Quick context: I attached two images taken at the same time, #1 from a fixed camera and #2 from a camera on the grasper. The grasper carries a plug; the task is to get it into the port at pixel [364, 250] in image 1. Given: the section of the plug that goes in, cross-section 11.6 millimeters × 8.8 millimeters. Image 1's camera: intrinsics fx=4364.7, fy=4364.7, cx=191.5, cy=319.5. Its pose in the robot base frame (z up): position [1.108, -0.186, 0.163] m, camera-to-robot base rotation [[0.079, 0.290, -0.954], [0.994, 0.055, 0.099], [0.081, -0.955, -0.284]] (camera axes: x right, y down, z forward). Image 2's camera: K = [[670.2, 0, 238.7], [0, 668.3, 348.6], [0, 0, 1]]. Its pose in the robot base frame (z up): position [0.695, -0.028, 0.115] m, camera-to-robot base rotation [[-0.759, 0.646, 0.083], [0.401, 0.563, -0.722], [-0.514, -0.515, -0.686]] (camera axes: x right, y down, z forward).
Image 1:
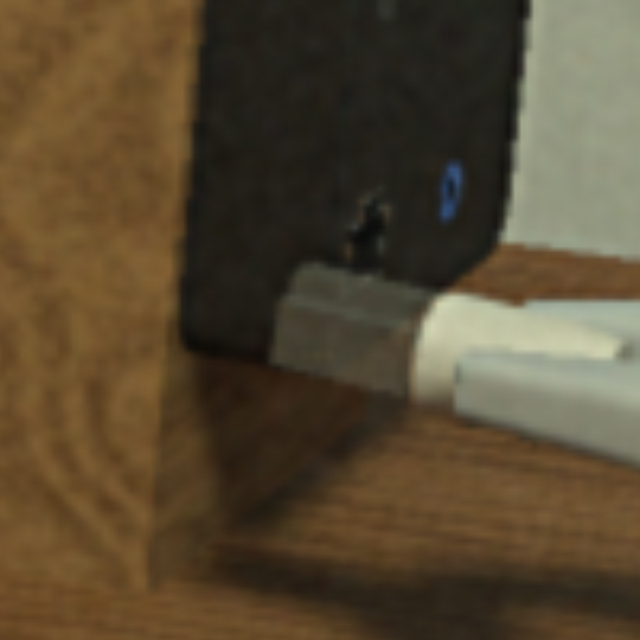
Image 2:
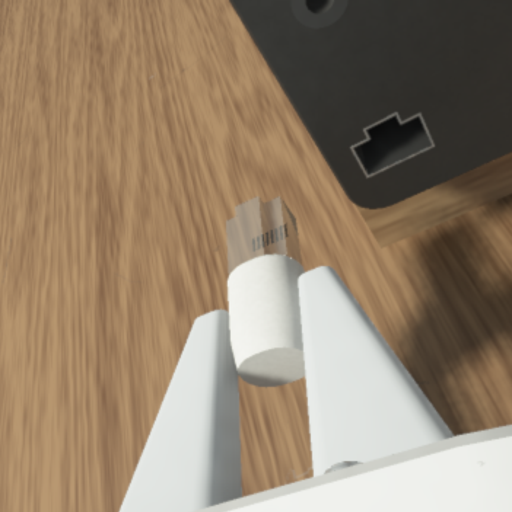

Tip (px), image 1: (293, 319)
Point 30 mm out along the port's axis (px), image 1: (633, 299)
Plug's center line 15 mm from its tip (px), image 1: (431, 352)
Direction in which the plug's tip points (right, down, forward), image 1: [-0.92, -0.22, 0.32]
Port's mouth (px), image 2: (392, 146)
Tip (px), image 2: (260, 218)
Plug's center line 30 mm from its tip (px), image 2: (273, 346)
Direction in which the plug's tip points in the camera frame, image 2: [-0.05, -0.82, 0.58]
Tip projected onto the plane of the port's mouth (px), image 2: (260, 213)
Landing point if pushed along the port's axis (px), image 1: (278, 316)
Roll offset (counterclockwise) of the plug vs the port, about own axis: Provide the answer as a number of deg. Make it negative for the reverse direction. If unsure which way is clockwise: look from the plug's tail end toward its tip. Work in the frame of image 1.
-1
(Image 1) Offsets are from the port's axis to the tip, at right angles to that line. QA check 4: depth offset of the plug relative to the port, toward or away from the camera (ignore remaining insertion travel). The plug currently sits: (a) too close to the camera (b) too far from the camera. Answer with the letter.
a
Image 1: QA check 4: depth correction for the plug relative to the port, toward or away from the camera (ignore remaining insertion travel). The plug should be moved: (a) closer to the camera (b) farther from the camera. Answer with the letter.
b
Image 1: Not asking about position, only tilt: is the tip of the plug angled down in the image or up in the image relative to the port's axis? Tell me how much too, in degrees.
Up, 3°
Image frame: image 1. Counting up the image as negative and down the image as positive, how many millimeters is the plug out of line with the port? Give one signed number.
+8.4 mm
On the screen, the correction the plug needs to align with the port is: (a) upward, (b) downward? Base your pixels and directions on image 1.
(a) upward
